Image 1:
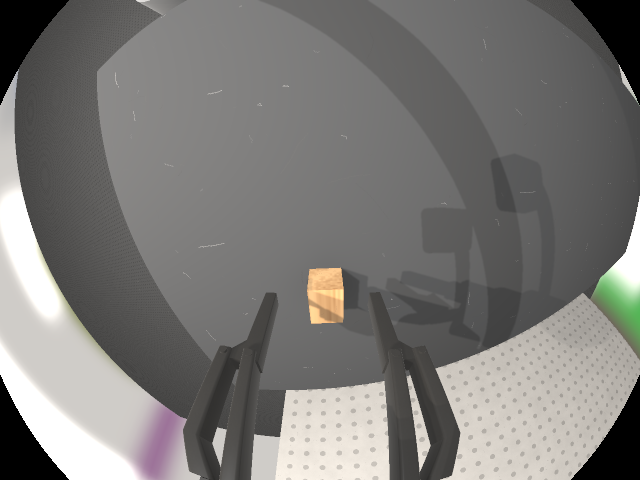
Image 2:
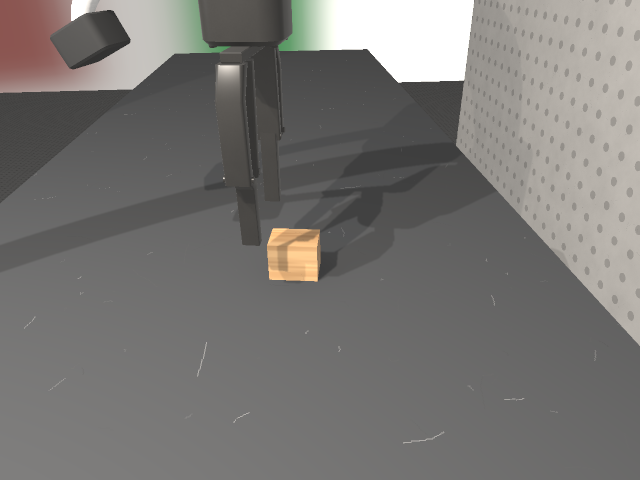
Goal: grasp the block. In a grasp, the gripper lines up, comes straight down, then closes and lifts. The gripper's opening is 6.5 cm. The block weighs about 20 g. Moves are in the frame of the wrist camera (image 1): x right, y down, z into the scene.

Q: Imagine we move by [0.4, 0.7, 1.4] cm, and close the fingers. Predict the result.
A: The fingers miss it, and close on air.

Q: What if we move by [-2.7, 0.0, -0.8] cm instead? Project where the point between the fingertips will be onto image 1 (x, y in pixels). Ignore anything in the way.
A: [283, 302]

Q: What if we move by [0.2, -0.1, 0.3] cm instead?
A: [325, 297]

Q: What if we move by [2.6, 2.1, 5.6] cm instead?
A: [348, 304]

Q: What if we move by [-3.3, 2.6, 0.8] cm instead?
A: [280, 327]

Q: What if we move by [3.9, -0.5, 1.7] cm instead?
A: [371, 287]

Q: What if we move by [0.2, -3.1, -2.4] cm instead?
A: [326, 259]

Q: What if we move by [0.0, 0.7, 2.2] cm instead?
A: [322, 301]
